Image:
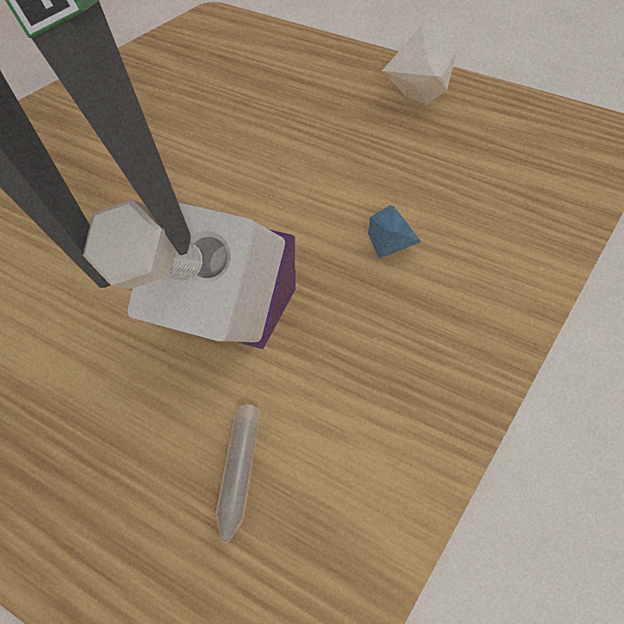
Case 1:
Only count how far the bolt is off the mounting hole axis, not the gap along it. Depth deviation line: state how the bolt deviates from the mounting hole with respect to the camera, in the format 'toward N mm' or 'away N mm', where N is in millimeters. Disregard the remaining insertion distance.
away 8.0 mm

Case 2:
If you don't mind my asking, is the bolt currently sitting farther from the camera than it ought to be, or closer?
farther

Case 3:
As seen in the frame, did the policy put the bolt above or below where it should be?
Below

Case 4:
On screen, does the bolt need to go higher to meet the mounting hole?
Yes
